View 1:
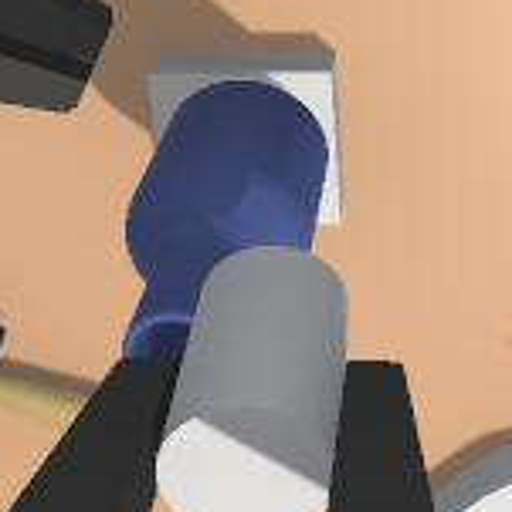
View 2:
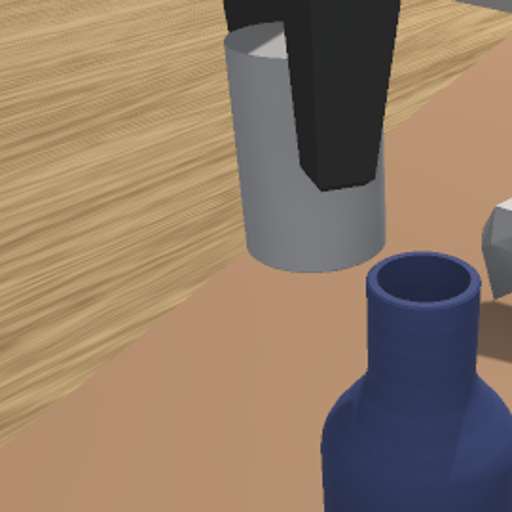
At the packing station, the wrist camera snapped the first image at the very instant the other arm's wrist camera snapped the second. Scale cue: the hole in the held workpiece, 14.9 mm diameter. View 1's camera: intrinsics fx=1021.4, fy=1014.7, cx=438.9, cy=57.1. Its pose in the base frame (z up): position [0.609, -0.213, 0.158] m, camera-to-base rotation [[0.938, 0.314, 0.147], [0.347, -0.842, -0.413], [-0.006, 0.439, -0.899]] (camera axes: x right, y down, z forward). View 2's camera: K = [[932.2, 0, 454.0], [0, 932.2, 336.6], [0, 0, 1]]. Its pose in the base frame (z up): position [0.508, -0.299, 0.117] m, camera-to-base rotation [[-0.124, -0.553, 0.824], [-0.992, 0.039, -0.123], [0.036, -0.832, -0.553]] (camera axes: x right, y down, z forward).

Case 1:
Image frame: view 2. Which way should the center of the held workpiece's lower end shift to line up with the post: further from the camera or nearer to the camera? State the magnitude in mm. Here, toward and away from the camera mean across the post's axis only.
8.6 mm nearer
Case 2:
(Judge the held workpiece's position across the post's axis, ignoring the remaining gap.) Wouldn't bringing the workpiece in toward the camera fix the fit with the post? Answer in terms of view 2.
Yes
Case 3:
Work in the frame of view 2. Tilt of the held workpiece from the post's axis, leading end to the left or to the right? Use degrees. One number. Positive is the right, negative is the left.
1
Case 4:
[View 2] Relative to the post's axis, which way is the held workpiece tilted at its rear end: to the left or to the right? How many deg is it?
1° left
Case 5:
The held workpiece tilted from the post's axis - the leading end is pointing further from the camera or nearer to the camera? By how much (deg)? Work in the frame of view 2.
2° nearer
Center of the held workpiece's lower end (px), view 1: x=275, y=304
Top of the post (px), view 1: x=177, y=357
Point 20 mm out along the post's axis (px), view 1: x=134, y=485
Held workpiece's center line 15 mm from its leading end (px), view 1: x=261, y=393
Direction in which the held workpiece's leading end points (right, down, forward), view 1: [-0.04, -0.44, 0.90]
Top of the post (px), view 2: x=423, y=277
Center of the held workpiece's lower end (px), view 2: x=317, y=242
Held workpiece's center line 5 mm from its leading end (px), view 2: x=314, y=206
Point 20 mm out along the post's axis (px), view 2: x=427, y=124
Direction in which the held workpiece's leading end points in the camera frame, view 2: [-0.01, 0.85, 0.52]
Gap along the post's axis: 0.5 mm
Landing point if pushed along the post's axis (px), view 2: x=317, y=245
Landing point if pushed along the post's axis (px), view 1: x=276, y=301
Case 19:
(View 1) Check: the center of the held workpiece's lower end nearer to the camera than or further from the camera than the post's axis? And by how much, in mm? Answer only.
12.7 mm nearer
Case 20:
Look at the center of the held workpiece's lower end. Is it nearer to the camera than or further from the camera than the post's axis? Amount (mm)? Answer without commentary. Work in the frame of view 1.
12.7 mm nearer
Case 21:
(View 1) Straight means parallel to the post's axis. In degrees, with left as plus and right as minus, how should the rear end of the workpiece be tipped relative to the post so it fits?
+2°
